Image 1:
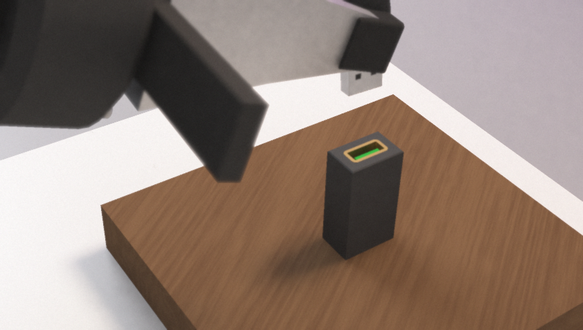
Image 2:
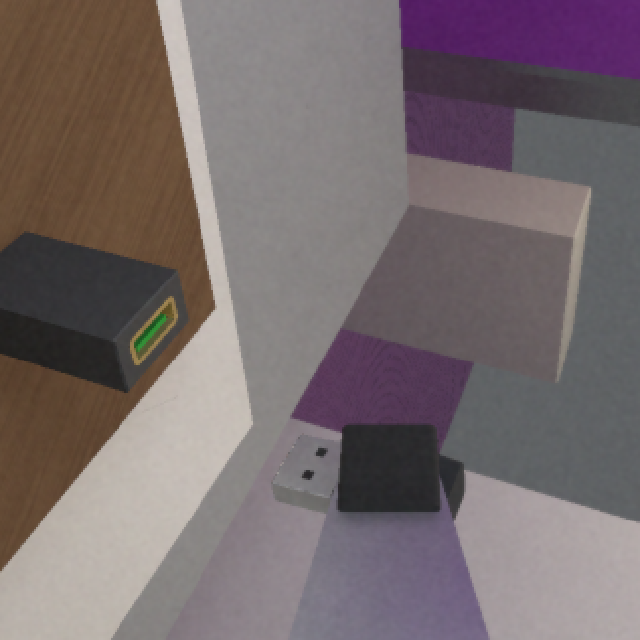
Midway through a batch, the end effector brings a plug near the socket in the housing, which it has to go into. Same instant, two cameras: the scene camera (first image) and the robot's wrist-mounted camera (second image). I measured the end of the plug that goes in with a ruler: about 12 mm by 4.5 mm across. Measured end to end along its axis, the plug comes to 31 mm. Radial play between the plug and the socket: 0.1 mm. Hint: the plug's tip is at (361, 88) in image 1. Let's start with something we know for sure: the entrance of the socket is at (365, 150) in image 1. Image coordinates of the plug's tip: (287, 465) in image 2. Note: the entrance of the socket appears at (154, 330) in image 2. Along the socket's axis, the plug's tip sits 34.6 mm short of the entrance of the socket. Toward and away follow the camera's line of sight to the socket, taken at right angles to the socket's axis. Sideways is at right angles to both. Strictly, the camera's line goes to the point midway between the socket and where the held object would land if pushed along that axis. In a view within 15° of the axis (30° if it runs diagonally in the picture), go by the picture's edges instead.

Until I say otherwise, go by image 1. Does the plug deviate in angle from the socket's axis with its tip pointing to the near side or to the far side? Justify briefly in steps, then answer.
Tip at (361, 88)
20 mm back along its center line: (362, 26)
If it were straight, that would be at (366, 28)
The difference has a component of 2.9 px to the far side
At about 1.76 px/mm, that's 2.9 / 1.76 = 1.6 mm
Its rear end leans asin(1.6 / 20) = 5° that way, so its tip points to the near side
So: near side
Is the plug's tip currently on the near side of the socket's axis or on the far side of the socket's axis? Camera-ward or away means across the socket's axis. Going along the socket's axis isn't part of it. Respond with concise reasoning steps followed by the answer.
Image 1: tip at (361, 88), socket at (365, 150)
Image 2: tip at (287, 465), socket at (154, 330)
Let g be the gap along the axis, d the offset away from image 1's camera, and s the offset to the right in image 1
s ≈ -3.0 mm
In image 1 it looks 18.1 mm out along the axis: 0.8 g + 0.6 d = 18.1
In image 2 it looks 16.3 mm across the axis (down is positive): -0.98 d - 0.18 s = 16.3
Solving: g = 34.7 mm, d = -16.1 mm
So: near side
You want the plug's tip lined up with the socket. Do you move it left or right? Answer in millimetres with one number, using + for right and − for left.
3.0
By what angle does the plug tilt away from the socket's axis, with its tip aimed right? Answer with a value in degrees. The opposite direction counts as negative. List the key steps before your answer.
Tip at (361, 88)
20 mm back along its center line: (362, 26)
If it were straight, that would be at (366, 28)
The difference has a component of 4.4 px left
At about 3.56 px/mm, that's 4.4 / 3.56 = 1.2 mm
Its rear end leans asin(1.2 / 20) = 3° that way, so its tip points right
So: 3
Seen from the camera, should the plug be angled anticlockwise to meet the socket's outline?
Yes
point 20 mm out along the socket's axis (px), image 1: (370, 100)
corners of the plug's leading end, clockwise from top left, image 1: (340, 90), (374, 80), (382, 86), (348, 97)
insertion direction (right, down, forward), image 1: [-0.02, 0.79, 0.62]
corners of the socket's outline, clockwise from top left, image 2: (170, 301), (174, 318), (138, 360), (133, 342)
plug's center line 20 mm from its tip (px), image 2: (392, 491)
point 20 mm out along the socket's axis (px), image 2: (244, 355)
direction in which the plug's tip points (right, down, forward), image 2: [-0.93, -0.10, 0.36]
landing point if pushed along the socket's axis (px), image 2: (126, 413)
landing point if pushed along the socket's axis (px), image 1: (353, 180)
